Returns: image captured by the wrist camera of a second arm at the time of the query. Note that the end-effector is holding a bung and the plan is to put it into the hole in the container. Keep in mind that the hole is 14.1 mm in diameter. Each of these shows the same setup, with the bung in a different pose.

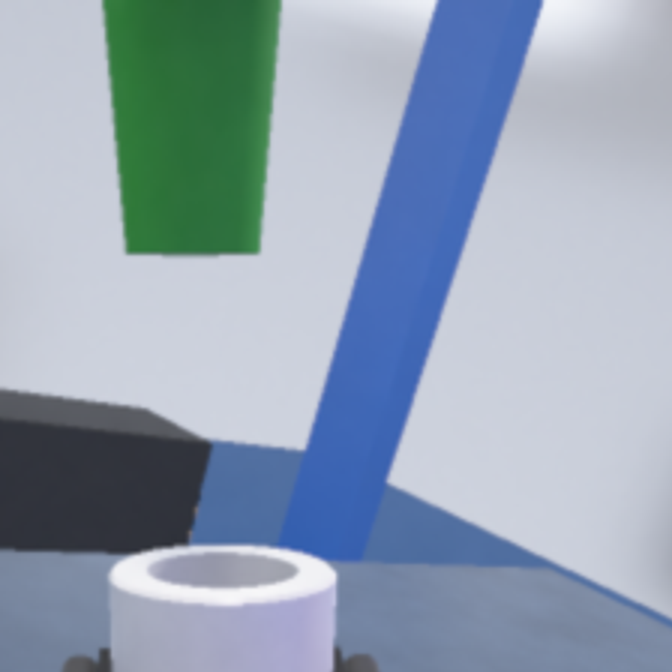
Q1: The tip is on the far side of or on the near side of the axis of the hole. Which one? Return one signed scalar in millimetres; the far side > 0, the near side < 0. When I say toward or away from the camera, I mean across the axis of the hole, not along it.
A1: -2.7
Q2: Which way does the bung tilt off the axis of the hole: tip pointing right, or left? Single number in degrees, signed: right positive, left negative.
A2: 0
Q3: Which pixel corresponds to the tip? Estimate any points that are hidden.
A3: x=192, y=254
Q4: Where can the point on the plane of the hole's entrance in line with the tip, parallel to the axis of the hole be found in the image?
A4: x=193, y=576

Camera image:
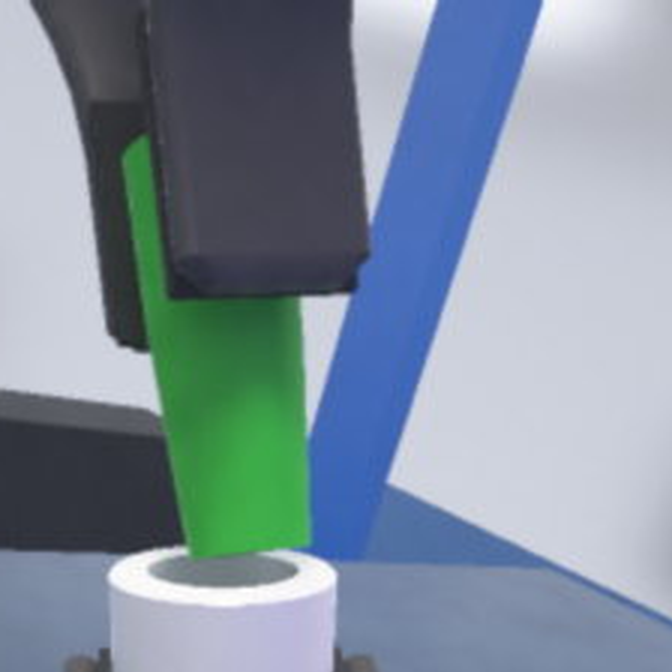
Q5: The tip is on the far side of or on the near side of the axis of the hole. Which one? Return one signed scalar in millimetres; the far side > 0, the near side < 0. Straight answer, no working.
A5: -1.6
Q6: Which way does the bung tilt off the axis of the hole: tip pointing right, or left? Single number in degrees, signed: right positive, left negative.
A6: 7
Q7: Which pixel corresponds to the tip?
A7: x=250, y=552
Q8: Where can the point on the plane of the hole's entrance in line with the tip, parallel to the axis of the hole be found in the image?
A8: x=249, y=574

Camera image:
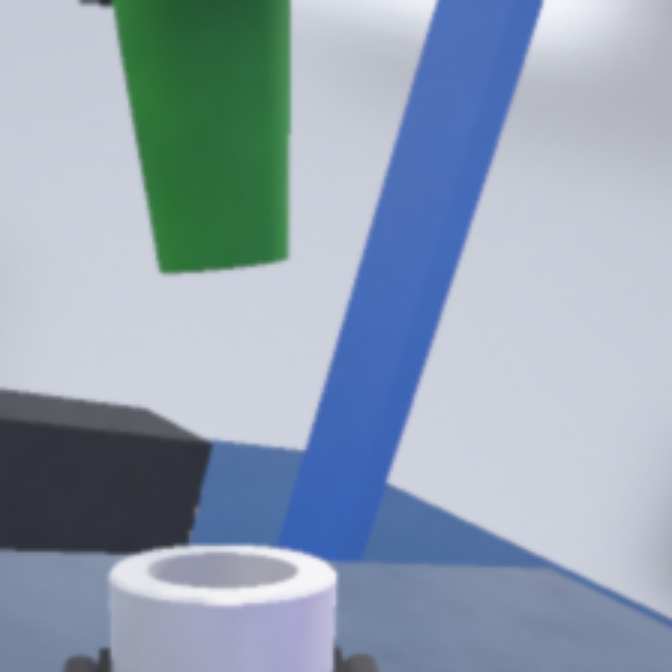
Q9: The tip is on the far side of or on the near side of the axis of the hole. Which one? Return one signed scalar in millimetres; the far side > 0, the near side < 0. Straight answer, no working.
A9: 0.2
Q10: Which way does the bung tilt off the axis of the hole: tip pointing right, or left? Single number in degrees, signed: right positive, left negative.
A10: 5
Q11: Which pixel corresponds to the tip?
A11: x=223, y=265
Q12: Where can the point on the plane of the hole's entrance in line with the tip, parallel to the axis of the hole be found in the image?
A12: x=221, y=568

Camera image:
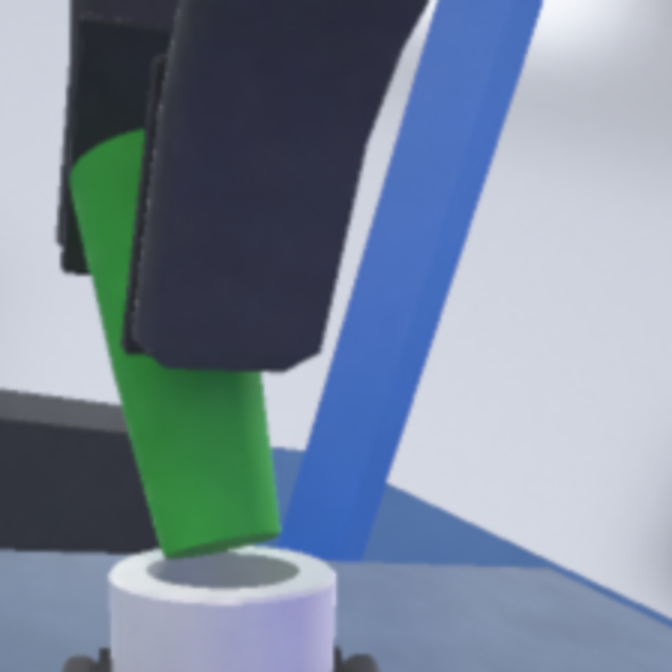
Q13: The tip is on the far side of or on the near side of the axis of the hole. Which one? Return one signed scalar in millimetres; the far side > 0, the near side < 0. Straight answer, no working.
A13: -0.1
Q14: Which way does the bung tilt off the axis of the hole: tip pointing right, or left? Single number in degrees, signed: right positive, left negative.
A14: 12
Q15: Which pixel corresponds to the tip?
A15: x=222, y=546
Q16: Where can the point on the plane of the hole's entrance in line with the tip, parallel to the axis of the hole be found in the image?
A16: x=221, y=569

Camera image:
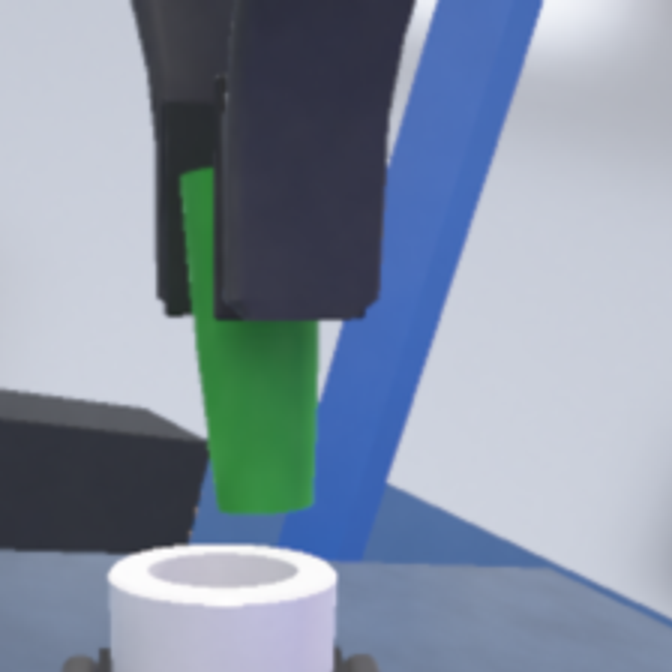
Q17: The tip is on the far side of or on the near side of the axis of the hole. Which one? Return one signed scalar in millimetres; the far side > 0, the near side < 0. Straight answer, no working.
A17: 26.6
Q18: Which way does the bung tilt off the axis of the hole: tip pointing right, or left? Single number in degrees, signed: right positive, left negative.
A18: 4
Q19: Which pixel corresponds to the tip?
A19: x=265, y=506
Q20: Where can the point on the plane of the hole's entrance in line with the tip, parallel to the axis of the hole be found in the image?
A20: x=264, y=513

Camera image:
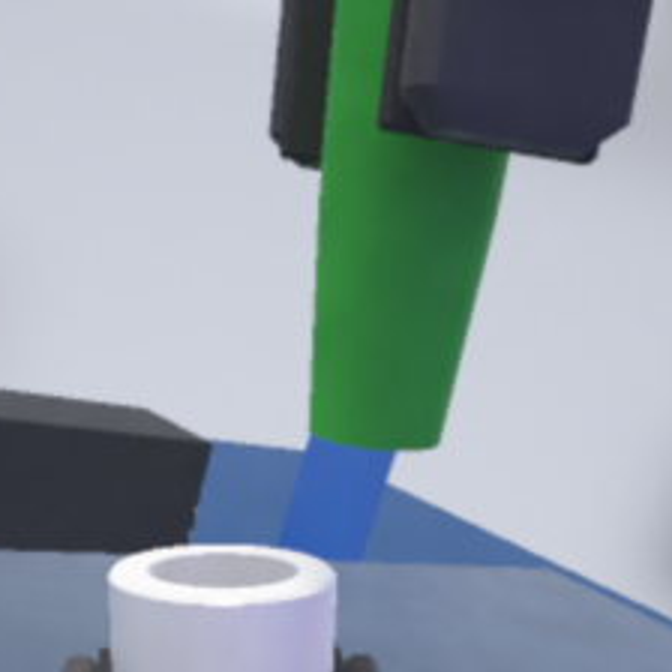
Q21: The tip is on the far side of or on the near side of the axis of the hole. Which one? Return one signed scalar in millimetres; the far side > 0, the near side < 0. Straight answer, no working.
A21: -5.0
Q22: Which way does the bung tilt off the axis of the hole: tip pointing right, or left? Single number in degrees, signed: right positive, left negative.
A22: -5
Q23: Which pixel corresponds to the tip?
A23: x=373, y=435
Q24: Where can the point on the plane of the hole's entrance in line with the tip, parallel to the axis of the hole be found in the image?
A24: x=365, y=586

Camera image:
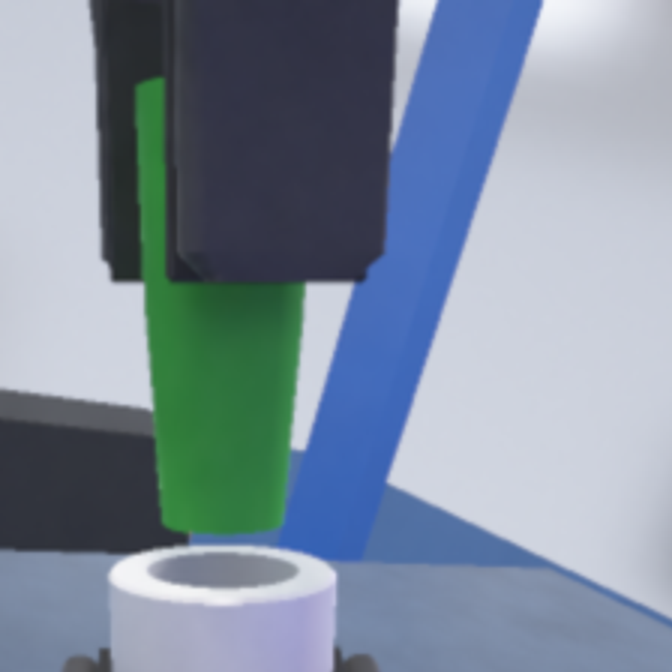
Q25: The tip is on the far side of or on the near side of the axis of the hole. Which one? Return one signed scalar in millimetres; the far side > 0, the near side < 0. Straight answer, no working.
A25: 0.0
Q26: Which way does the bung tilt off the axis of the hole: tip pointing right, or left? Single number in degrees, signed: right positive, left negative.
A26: 0
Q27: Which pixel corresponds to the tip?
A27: x=222, y=522
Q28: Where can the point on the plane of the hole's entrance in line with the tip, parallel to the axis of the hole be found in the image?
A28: x=222, y=569

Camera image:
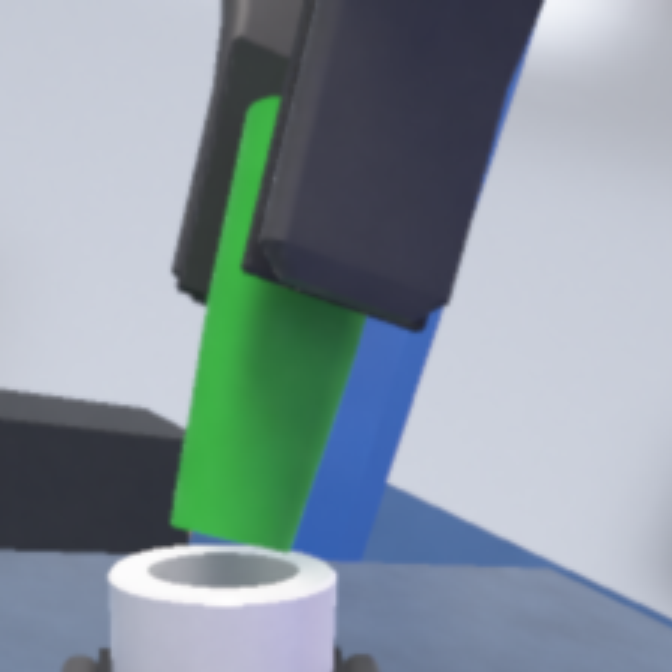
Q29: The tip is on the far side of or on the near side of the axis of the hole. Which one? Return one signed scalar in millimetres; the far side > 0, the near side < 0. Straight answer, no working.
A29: -1.9
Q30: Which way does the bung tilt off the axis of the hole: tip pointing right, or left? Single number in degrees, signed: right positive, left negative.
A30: -14
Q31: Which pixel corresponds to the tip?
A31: x=230, y=539
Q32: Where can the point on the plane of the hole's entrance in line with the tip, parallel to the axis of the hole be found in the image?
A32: x=229, y=574
